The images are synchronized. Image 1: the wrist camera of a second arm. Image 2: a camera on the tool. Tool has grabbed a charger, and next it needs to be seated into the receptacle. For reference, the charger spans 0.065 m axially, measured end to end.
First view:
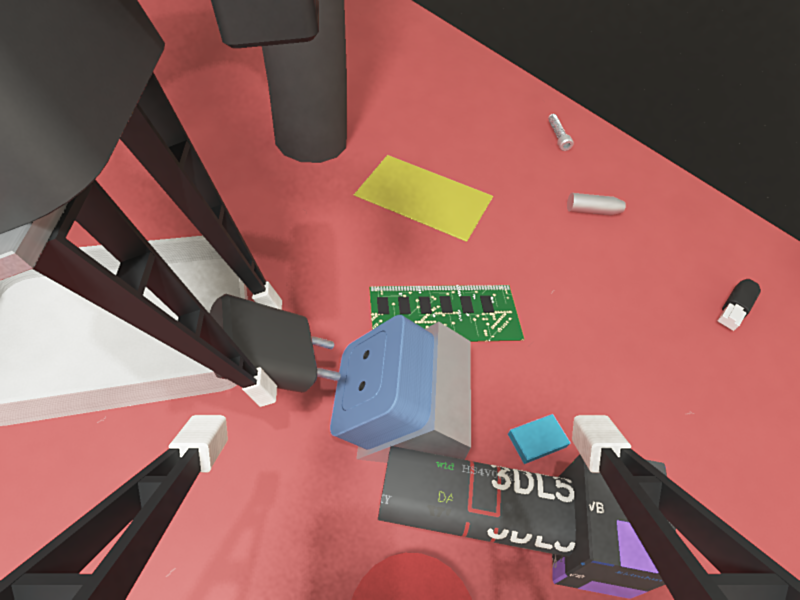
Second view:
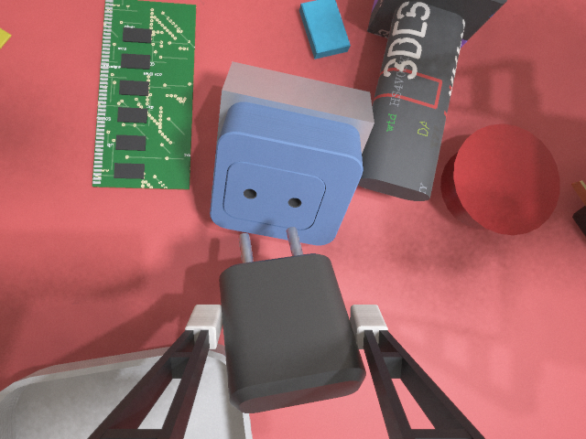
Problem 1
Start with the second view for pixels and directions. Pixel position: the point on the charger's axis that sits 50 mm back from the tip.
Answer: (291, 349)
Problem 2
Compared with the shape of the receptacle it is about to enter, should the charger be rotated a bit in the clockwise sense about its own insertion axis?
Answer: Yes
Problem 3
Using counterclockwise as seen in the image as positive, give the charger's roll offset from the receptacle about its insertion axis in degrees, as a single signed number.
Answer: 11
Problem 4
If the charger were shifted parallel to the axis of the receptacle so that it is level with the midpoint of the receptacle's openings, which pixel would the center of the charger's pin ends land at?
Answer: (271, 205)
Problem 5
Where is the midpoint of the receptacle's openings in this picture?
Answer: (272, 198)
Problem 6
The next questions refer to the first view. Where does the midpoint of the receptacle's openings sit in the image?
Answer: (364, 370)
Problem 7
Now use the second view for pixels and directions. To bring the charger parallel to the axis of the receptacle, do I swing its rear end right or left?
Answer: Left
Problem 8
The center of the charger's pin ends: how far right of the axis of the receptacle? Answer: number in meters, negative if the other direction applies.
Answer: 0.0000
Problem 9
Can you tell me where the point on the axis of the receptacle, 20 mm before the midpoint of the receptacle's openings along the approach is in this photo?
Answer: (267, 233)
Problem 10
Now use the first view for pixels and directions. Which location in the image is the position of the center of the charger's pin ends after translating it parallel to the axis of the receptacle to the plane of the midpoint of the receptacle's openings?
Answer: (359, 373)
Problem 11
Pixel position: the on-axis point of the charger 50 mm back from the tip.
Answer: (247, 340)
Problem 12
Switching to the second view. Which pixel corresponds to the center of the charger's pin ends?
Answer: (267, 232)
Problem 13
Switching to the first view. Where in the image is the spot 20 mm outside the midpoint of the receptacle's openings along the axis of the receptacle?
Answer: (333, 354)
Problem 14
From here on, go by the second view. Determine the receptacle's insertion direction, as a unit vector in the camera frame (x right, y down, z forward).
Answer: [0.07, -0.70, 0.71]
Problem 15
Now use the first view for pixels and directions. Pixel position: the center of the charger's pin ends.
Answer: (335, 360)
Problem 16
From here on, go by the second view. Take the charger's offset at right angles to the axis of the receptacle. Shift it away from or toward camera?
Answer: Toward
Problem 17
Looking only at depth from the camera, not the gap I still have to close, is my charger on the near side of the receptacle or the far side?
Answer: It's on the far side.
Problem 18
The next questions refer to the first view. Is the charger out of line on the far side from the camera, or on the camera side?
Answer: On the far side from the camera, 3.1 mm.
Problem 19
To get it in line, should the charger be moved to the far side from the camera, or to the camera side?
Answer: To the camera side, 3.1 mm.
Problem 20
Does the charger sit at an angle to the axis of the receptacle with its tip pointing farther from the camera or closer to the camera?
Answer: Farther
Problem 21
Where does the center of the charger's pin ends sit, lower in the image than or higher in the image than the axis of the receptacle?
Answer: Lower
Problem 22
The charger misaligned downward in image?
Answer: Yes
